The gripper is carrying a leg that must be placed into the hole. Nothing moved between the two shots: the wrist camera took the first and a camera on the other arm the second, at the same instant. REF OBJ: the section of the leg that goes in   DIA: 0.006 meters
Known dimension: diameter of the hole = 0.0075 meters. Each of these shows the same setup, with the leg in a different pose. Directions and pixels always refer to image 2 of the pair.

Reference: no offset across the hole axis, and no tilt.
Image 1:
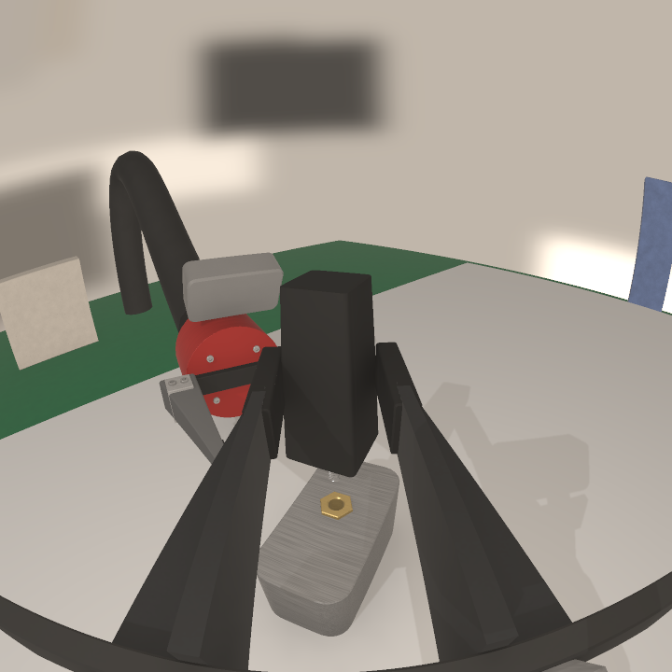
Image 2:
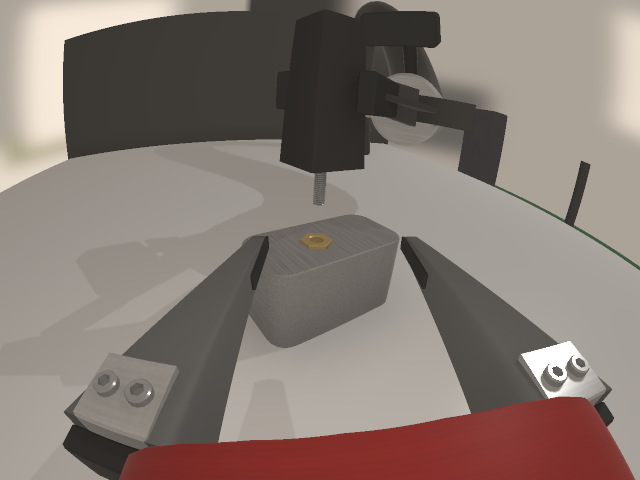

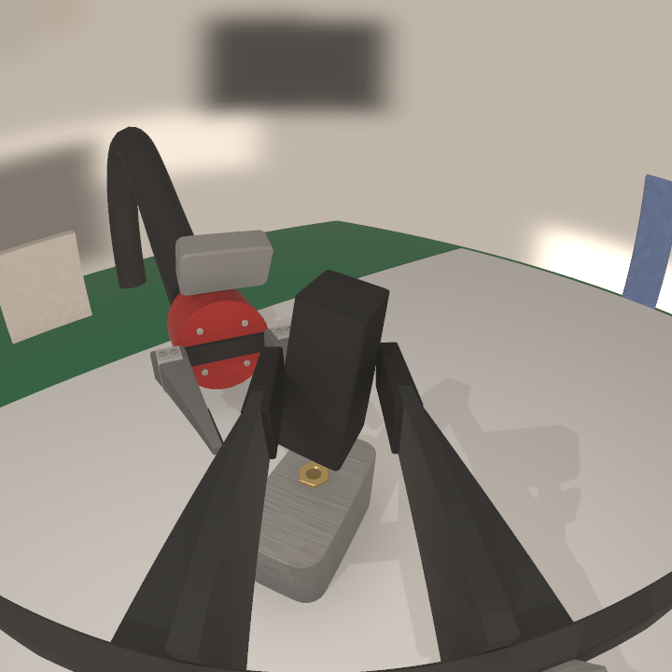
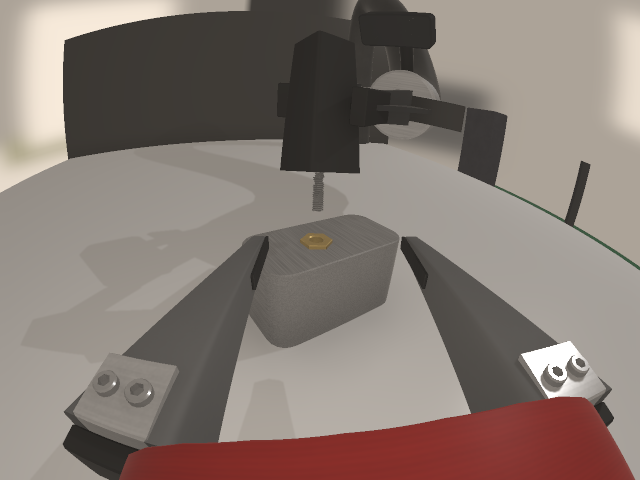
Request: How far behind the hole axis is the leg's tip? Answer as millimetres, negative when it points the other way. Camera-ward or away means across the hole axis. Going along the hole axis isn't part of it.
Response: 3.2
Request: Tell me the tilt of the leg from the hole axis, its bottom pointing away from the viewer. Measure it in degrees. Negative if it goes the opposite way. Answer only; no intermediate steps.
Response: -12
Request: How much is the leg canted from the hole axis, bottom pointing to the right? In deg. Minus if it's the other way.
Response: 1
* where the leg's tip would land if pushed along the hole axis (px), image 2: (316, 236)
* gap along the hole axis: 14.3 mm
